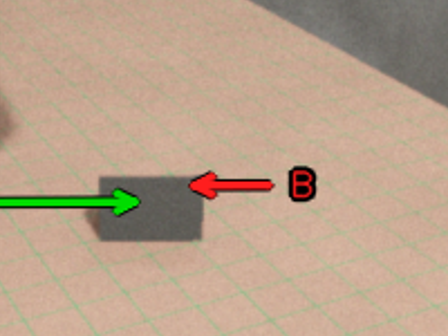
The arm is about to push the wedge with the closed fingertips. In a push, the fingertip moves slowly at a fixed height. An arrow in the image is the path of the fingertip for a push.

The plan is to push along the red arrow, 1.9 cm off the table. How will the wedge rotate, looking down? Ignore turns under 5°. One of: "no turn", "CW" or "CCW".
CW
